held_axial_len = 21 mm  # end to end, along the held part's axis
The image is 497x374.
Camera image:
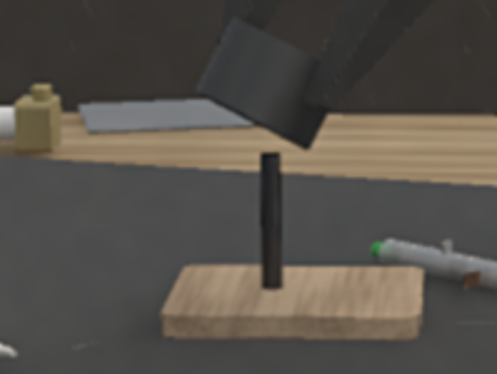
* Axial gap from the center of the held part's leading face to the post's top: 7.7 mm
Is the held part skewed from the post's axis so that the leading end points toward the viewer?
Yes
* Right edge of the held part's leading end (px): (308,152)
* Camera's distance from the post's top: 60.1 cm
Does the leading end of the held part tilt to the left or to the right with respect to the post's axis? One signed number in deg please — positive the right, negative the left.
-28.2
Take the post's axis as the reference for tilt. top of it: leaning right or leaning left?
right
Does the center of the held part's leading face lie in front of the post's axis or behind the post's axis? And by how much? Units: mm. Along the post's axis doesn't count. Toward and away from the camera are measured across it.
Unclear from this view: probably between 9.0 mm in front and 5.0 mm behind. A closer look or another angle would help.
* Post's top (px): (270,154)
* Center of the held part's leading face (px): (251,122)
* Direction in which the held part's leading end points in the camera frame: [-0.46, 0.88, 0.09]
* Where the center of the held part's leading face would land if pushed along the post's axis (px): (252,153)
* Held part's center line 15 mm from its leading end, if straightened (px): (250,62)
